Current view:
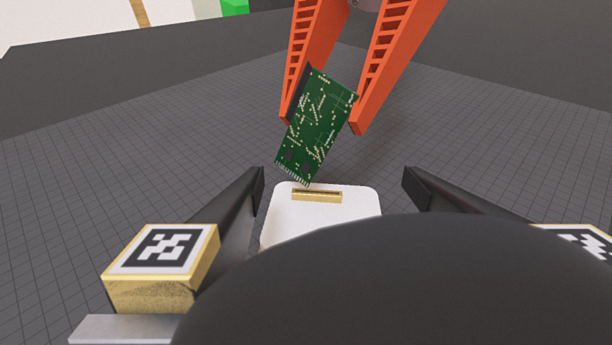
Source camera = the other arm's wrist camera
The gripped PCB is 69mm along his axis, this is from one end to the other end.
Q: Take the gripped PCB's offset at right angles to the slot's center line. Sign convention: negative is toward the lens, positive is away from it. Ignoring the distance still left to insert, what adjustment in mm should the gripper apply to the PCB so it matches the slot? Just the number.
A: -11.4
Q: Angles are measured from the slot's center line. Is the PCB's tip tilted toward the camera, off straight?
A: No.
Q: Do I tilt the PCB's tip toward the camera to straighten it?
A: Yes.
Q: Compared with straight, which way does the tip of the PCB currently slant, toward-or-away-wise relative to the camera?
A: Away from the camera
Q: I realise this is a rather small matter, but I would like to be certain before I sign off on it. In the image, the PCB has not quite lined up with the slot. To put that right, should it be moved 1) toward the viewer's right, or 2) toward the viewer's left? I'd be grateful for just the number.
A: 1
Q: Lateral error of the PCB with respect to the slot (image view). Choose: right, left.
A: Left
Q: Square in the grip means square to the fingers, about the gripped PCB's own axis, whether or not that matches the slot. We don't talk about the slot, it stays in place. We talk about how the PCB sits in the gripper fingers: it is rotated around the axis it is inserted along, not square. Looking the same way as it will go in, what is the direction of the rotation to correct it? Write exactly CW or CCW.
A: CW
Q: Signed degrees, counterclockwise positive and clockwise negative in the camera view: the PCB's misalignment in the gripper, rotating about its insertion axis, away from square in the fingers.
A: 4°
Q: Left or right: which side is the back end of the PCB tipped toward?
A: Right
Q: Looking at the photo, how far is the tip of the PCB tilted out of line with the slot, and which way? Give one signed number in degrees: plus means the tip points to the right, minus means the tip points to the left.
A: -22°
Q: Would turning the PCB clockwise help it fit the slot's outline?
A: No.
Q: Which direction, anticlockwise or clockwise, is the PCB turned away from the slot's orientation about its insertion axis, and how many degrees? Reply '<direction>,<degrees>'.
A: clockwise,25
